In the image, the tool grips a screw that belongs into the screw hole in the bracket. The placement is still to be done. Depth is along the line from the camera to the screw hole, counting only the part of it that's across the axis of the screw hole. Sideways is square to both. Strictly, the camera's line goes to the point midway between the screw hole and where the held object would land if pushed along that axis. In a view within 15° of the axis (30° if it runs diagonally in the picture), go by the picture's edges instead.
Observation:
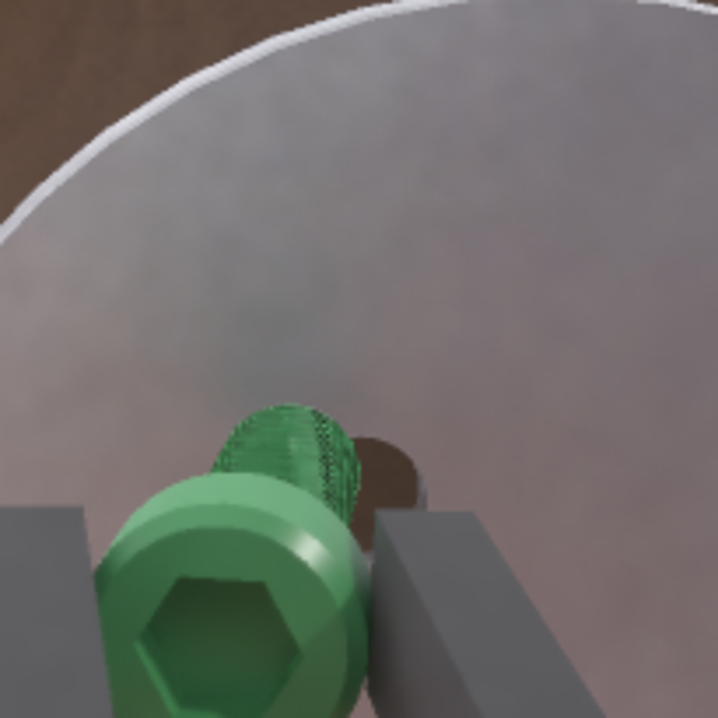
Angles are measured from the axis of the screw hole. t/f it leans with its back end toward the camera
true
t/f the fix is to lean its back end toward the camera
false
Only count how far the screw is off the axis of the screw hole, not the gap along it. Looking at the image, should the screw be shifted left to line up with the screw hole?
No
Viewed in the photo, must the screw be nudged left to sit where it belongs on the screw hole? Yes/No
No
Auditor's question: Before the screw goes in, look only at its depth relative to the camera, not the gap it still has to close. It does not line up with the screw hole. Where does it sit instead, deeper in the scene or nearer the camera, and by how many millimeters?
Nearer the camera, 8.4 mm
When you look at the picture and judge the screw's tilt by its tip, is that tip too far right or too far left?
The tip is too far right.
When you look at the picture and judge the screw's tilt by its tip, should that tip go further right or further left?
The tip should go further left.
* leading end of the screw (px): x=289, y=471
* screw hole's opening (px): x=357, y=504
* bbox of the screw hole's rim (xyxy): [287, 437, 427, 571]
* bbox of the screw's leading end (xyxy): [220, 404, 358, 538]
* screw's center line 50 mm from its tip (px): x=226, y=630
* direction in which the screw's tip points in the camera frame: [0.21, -0.21, 0.96]
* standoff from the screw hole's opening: 9.8 mm
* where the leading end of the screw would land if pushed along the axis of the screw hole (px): x=276, y=440
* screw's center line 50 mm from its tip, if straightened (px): x=379, y=681
